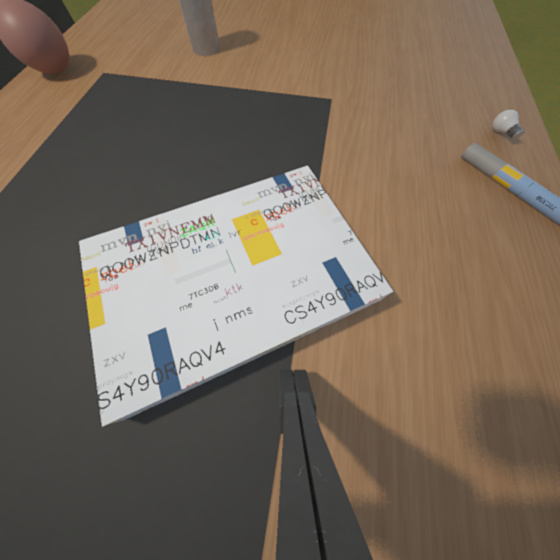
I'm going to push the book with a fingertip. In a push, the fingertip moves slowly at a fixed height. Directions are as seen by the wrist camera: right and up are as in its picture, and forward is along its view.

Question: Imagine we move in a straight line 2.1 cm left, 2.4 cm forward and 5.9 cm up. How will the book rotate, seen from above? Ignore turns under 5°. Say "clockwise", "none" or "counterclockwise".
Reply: counterclockwise

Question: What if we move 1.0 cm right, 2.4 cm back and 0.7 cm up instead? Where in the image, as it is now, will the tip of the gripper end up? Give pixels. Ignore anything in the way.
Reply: [311, 385]
